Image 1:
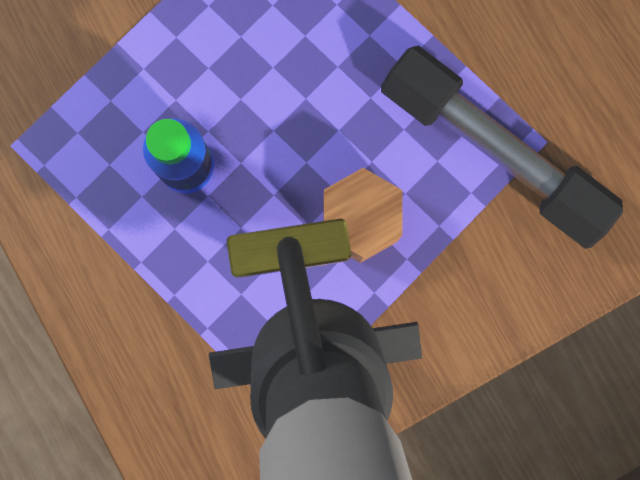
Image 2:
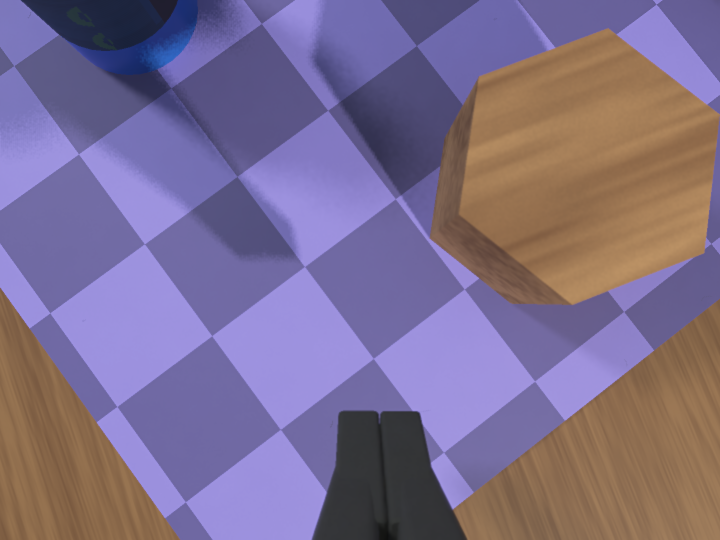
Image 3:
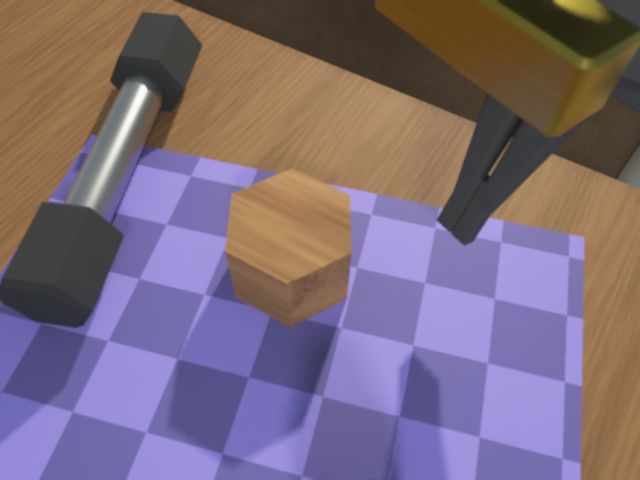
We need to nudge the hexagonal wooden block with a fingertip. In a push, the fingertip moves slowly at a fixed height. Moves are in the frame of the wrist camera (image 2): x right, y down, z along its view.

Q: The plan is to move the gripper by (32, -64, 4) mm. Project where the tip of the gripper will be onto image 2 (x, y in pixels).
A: (515, 147)

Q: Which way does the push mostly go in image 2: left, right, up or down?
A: up

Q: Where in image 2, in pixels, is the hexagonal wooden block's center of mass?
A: (552, 186)

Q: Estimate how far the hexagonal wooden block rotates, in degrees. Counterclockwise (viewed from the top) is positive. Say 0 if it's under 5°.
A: -25

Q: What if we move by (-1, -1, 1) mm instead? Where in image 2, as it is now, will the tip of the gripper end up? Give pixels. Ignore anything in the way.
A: (373, 420)

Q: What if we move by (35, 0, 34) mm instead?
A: (490, 388)
